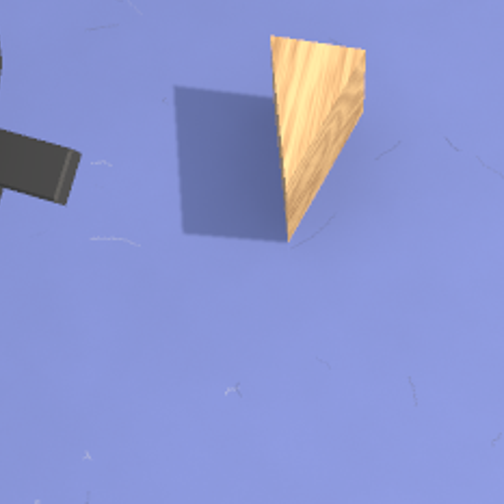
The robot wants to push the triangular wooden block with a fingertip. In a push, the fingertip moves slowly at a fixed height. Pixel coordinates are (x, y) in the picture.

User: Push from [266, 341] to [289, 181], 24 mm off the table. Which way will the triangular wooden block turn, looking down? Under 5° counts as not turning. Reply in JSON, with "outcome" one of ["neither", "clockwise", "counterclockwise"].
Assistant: {"outcome": "neither"}
